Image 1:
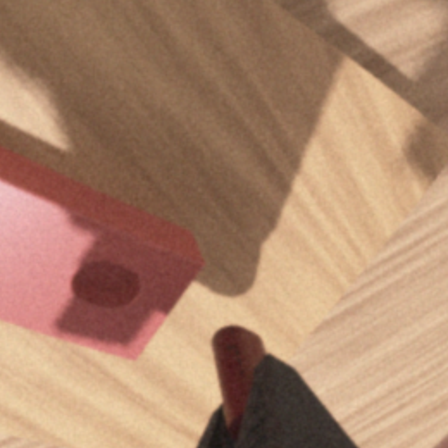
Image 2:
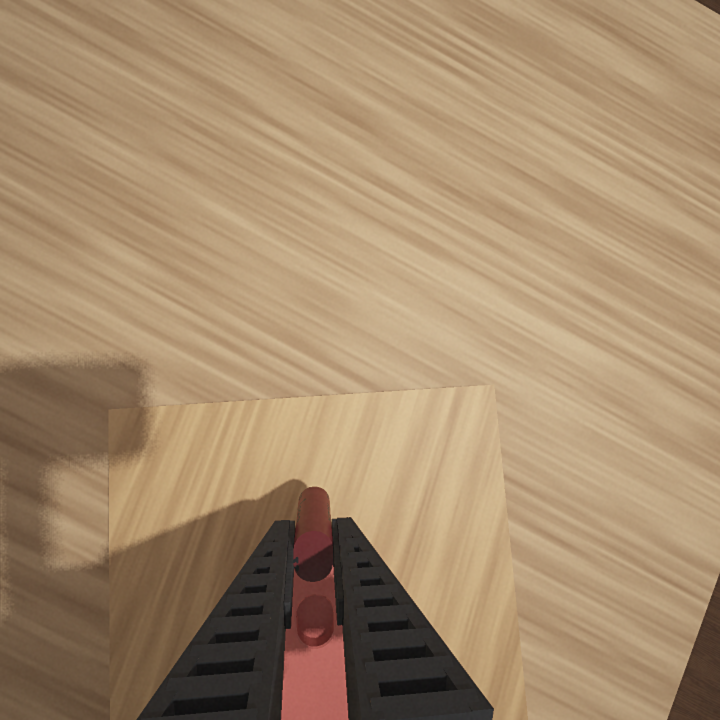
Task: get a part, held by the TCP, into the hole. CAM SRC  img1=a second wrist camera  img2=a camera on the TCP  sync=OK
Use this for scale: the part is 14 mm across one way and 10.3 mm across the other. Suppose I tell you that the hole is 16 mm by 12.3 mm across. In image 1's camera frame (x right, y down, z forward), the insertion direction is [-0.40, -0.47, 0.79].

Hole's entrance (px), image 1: (106, 286)
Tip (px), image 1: (237, 343)
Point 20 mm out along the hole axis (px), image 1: (120, 350)
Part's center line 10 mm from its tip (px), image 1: (243, 369)
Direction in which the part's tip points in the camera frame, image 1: [-0.25, -0.37, 0.89]
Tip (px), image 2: (314, 506)
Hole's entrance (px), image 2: (315, 621)
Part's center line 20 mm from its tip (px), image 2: (313, 537)
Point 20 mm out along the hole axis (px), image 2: (315, 655)
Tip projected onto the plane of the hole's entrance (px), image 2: (314, 504)
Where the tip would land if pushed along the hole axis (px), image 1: (233, 334)
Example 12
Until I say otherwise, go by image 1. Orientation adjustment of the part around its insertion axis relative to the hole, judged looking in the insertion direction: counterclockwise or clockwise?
counterclockwise
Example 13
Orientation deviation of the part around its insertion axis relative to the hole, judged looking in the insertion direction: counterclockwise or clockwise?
clockwise
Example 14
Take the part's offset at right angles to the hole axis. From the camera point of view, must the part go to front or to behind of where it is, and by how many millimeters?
To front, 27.6 mm
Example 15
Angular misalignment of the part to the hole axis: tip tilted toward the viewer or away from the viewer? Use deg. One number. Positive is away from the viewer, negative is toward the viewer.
9.1
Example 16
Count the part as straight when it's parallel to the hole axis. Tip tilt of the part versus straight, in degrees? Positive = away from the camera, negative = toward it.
+9.1°
